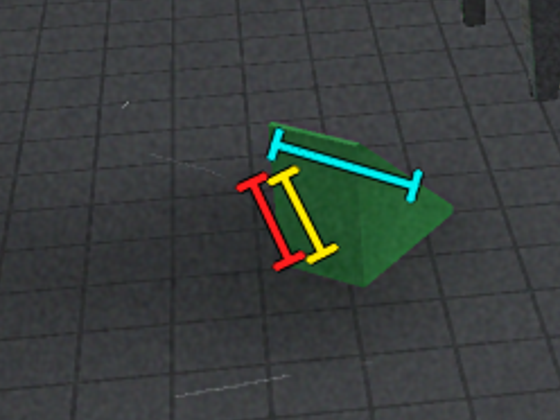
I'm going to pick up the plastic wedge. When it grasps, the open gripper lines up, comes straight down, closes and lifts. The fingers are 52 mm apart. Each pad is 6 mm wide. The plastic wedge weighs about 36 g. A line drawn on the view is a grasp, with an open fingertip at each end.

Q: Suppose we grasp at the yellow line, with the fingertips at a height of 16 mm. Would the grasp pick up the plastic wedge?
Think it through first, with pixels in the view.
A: Open fingertips: (283, 175) and (322, 253)
Way in: clear.
The fingers overlap it by 30 mm from their tips.
They meet a corner or a slope.
That's too steep for friction to hold.
Answer: No.
